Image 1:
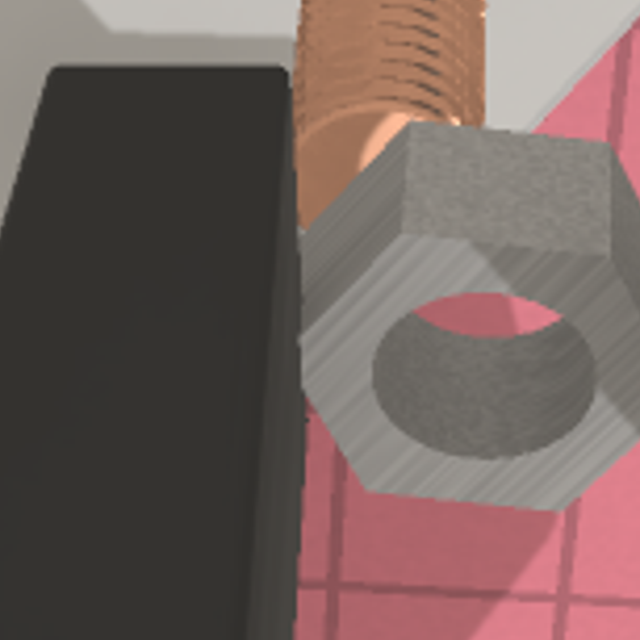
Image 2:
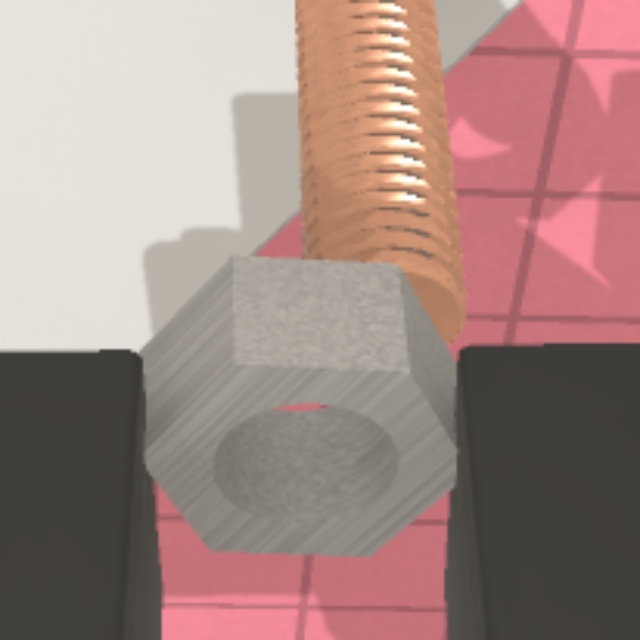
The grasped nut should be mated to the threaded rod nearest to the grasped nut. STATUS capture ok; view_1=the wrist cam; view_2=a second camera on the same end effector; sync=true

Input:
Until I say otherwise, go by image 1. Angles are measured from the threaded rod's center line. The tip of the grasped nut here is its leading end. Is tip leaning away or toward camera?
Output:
toward
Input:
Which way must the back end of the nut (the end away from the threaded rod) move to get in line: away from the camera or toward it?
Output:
Toward it
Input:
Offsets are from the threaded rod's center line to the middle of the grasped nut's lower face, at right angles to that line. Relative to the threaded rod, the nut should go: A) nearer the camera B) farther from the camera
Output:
A
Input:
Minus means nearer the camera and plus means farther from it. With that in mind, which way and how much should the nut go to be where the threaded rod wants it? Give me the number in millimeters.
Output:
-1.0 mm
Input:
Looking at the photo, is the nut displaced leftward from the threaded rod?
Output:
No
